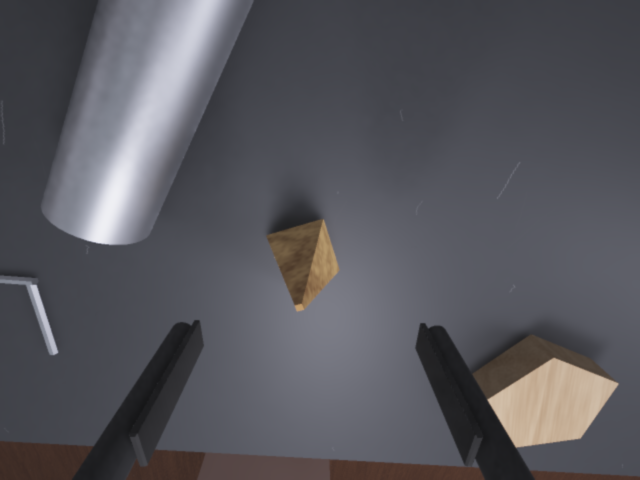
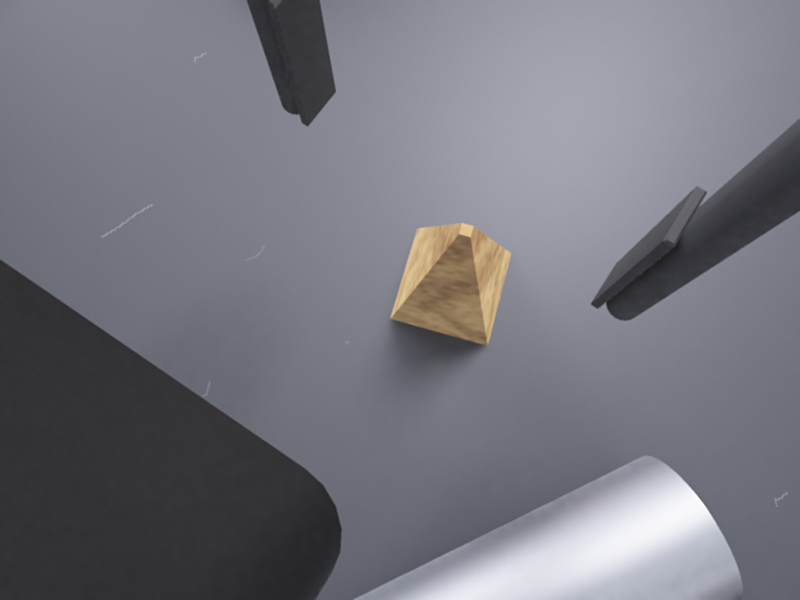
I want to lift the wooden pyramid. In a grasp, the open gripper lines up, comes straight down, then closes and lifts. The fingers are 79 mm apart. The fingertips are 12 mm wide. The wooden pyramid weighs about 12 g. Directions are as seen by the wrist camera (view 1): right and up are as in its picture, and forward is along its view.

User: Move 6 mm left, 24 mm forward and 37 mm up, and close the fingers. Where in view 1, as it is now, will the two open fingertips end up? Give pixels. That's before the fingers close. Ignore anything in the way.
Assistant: [210, 233] and [387, 236]

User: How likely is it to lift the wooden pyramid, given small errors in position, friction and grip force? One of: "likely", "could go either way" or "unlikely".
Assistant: unlikely
